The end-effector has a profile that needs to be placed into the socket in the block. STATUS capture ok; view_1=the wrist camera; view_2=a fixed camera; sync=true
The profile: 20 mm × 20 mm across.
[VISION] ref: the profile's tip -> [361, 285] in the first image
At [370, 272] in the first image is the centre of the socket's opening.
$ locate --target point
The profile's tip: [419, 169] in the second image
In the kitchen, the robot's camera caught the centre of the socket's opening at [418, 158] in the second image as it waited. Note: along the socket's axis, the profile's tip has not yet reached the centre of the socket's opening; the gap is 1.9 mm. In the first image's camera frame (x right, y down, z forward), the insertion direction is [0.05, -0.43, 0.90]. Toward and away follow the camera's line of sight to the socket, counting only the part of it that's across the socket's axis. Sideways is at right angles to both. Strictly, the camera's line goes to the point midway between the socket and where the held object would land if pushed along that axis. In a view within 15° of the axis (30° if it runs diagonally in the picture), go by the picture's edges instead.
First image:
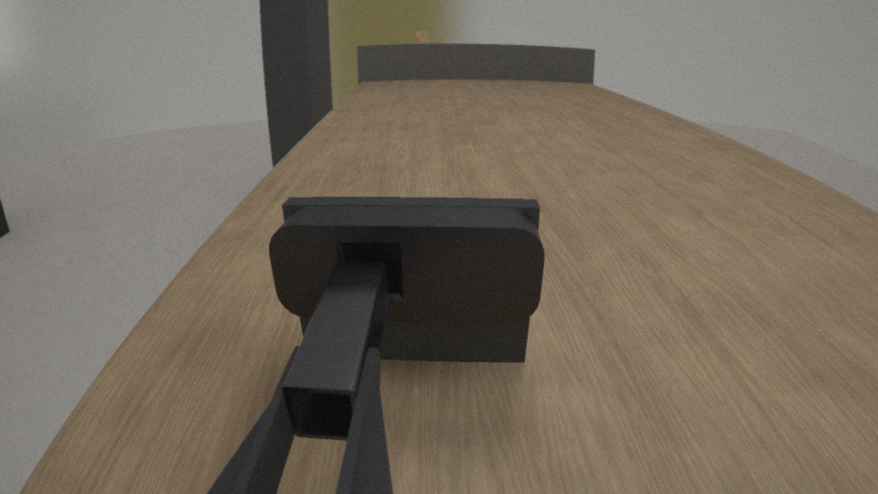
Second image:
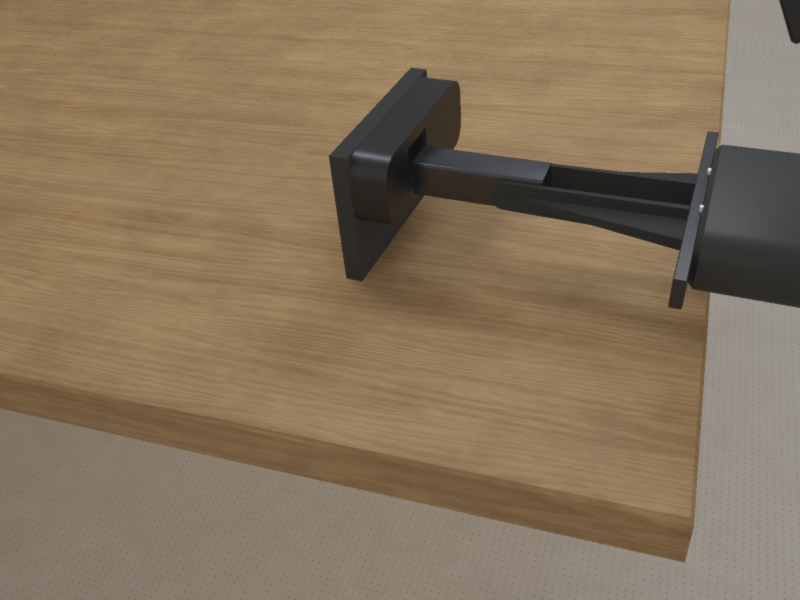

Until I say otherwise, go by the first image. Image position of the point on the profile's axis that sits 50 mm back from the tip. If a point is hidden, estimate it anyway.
[336, 368]

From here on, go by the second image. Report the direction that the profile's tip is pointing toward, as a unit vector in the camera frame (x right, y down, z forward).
[-0.92, -0.19, 0.33]

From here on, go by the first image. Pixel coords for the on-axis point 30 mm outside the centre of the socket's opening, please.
[354, 314]

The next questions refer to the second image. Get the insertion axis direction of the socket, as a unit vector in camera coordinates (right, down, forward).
[-0.91, -0.21, 0.36]

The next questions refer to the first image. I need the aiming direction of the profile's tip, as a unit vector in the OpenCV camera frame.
[0.02, -0.43, 0.90]

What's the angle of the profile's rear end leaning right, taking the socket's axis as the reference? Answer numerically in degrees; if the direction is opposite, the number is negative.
+2

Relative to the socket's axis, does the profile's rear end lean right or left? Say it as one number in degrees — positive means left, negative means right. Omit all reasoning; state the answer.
-2

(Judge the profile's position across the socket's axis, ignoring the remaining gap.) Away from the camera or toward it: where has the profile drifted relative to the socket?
Away from it

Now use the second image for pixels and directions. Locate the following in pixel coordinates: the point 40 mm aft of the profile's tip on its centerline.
[490, 179]

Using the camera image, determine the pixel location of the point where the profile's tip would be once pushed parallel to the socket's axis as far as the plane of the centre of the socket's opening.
[416, 169]

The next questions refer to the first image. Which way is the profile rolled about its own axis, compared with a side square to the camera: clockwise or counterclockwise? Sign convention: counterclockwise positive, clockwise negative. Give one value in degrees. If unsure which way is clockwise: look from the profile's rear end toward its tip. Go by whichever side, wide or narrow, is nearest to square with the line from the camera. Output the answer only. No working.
+20

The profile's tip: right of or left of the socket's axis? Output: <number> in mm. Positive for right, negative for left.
-1

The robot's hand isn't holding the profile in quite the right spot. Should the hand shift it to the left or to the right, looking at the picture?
It should shift it to the right.

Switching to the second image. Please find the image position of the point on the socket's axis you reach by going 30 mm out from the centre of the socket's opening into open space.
[470, 166]

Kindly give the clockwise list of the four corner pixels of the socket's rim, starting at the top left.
[424, 132], [426, 165], [411, 185], [409, 150]

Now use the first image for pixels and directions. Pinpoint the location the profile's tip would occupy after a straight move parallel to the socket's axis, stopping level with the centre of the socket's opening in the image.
[362, 282]
